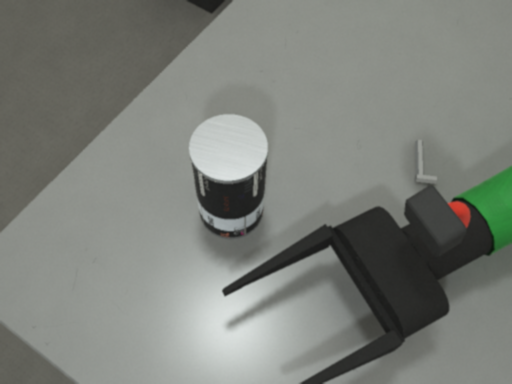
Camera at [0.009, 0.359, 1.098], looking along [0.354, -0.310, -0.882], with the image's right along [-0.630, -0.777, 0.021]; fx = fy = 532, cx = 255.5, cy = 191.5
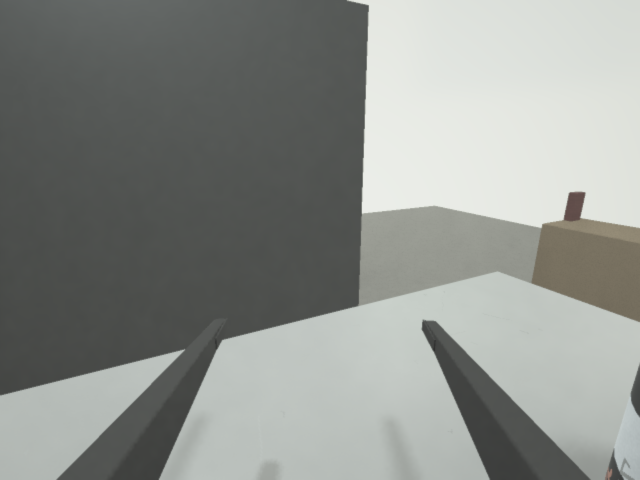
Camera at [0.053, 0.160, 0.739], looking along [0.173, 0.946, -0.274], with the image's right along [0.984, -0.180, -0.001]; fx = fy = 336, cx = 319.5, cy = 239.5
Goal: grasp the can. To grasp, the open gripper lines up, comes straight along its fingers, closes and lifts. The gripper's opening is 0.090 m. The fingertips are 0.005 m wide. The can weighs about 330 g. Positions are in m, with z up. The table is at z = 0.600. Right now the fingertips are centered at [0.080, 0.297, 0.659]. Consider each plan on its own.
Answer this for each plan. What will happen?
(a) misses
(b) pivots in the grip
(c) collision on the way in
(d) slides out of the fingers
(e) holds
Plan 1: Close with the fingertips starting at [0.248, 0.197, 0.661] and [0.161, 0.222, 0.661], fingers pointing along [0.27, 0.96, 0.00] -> e
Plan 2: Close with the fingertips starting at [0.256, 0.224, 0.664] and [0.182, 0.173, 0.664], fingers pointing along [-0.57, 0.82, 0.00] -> d
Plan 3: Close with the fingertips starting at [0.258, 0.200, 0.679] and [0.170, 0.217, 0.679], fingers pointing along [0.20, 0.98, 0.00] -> e
